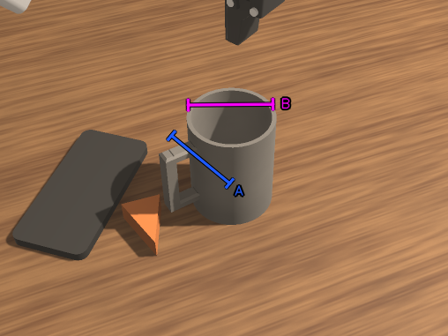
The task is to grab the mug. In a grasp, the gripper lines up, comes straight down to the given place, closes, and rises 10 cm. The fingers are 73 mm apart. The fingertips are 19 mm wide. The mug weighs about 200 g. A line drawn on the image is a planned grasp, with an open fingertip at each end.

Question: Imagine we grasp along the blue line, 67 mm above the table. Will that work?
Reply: Yes.
